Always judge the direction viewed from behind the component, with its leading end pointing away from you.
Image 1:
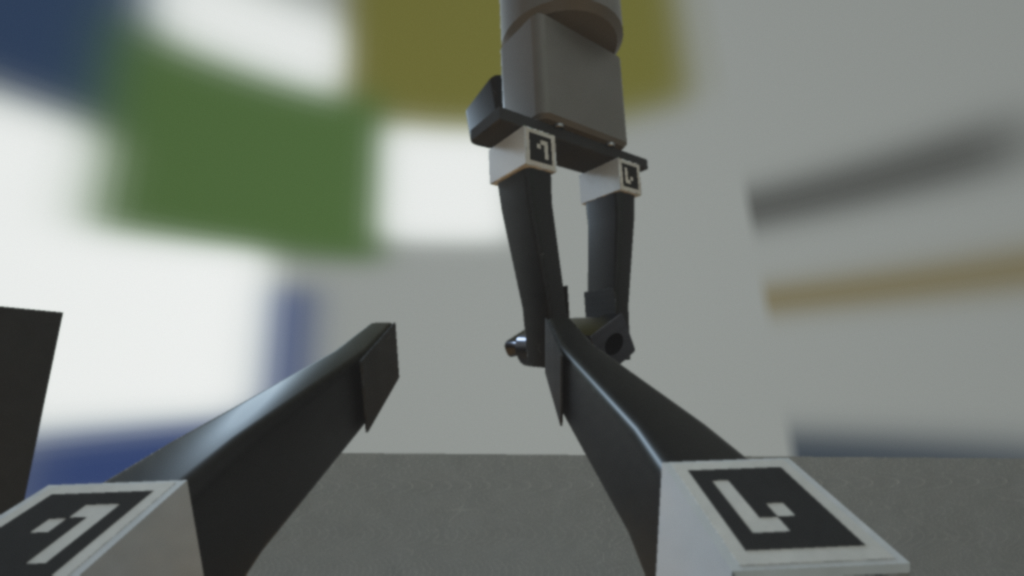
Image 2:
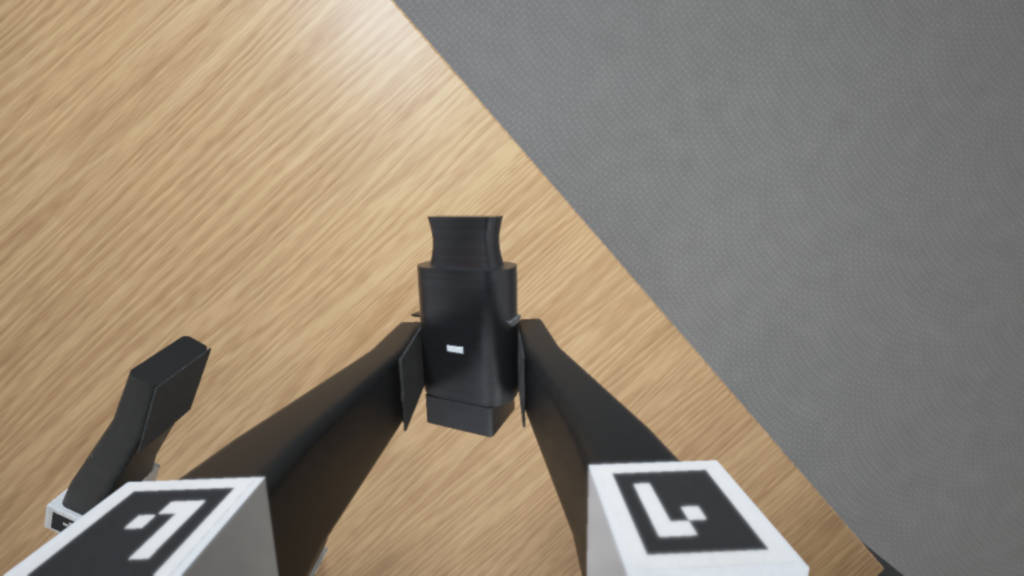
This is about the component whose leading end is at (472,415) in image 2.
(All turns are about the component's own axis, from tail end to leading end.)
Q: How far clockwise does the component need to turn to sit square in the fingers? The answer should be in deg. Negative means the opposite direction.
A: -25
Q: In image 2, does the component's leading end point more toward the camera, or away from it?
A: Away
